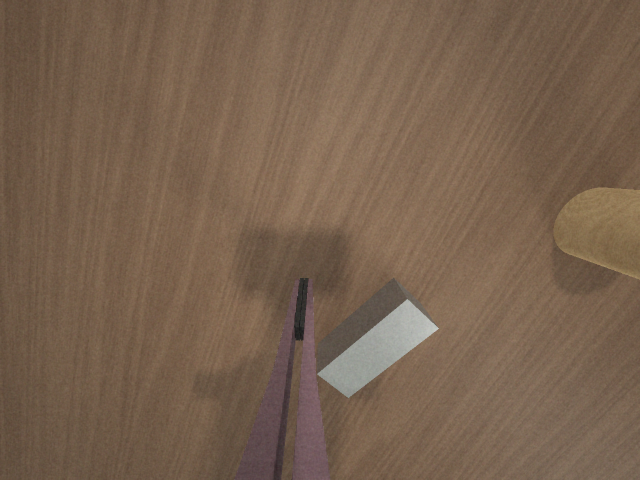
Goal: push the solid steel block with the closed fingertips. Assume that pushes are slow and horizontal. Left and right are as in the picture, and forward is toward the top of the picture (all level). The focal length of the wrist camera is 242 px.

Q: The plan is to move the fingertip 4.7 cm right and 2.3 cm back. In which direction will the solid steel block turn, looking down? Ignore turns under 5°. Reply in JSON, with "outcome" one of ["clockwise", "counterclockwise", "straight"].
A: {"outcome": "clockwise"}

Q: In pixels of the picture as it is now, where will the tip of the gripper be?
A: [389, 322]

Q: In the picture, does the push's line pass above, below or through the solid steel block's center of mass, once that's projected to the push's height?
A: Above it

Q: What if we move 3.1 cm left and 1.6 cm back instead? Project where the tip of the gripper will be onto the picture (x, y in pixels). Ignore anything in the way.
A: [248, 309]

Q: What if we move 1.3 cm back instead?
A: [305, 306]

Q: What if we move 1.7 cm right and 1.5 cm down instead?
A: [334, 273]

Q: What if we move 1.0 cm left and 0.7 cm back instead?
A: [285, 296]

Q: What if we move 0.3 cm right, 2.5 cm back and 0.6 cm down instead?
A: [311, 318]
